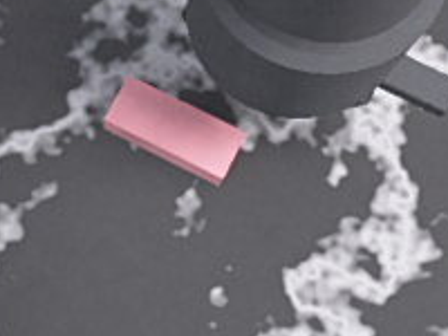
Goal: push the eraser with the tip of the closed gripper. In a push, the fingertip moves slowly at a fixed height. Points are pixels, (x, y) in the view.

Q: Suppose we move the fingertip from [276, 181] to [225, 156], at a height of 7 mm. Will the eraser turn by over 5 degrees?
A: No
